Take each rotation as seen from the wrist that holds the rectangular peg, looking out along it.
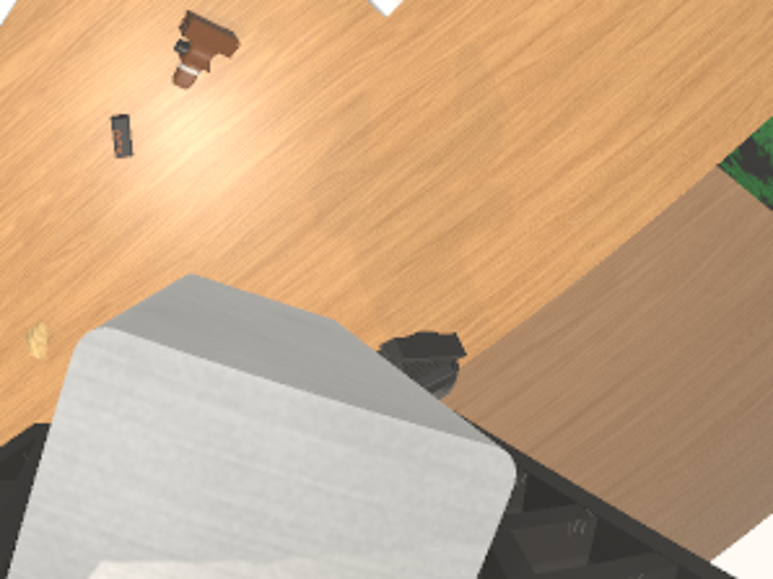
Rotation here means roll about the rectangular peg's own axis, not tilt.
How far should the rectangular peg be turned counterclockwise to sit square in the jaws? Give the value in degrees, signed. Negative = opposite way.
20
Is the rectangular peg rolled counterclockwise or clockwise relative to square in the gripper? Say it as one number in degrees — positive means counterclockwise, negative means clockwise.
-20
